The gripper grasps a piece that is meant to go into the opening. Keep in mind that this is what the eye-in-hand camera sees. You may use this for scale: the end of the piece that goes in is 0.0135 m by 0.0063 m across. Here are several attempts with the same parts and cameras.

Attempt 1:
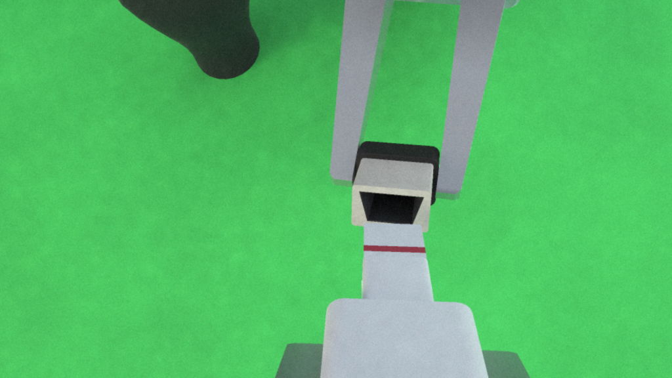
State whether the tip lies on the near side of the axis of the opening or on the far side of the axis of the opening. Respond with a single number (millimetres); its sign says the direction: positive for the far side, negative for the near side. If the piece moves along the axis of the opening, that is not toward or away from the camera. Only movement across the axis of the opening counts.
0.7
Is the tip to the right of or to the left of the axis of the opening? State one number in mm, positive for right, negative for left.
1.4
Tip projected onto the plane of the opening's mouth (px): (395, 212)
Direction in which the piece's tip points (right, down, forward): [0.04, -0.46, 0.89]
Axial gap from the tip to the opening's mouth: 10.8 mm

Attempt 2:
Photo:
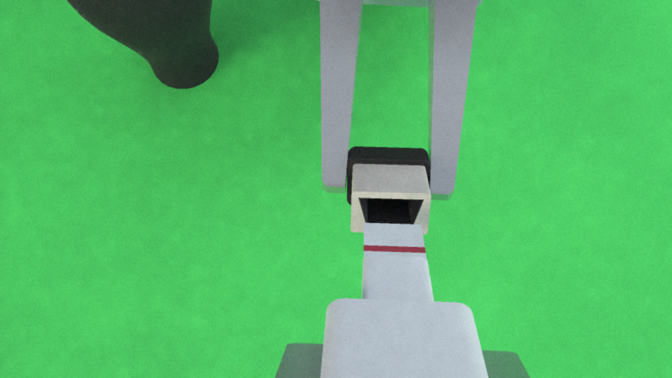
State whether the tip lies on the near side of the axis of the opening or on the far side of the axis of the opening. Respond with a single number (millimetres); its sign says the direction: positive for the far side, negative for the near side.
0.0
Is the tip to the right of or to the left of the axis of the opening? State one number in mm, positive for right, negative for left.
0.0
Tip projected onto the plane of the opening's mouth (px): (390, 213)
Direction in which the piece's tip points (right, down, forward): [0.04, -0.46, 0.89]
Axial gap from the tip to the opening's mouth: 10.2 mm

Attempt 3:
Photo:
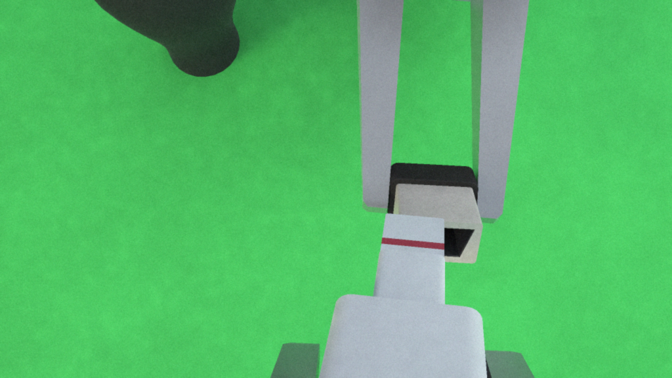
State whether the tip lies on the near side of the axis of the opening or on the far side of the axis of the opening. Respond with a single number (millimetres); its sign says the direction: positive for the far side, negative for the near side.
-6.0
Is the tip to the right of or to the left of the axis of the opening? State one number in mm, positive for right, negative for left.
-5.2
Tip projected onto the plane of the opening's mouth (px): (413, 224)
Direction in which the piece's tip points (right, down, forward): [0.15, -0.51, 0.85]
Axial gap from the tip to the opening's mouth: 0.8 mm
